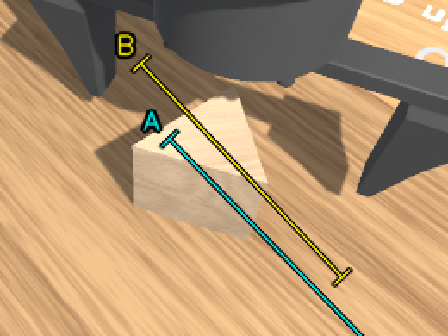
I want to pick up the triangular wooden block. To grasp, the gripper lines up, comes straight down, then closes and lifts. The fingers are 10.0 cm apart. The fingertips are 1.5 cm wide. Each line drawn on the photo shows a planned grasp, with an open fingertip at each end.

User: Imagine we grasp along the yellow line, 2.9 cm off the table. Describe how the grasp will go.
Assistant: It's held firmly, and lifts cleanly.
